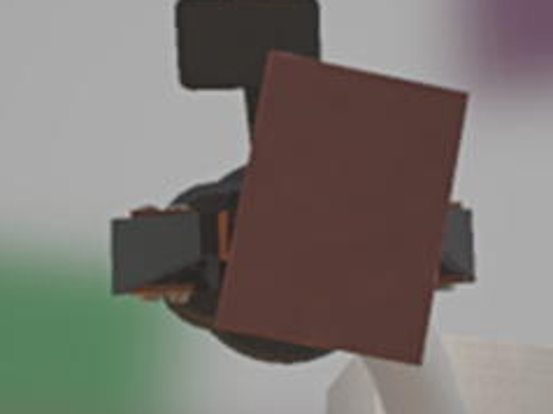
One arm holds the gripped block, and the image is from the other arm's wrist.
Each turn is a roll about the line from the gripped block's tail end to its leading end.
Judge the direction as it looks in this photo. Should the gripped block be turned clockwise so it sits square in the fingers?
no
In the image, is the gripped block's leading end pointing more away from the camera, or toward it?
toward
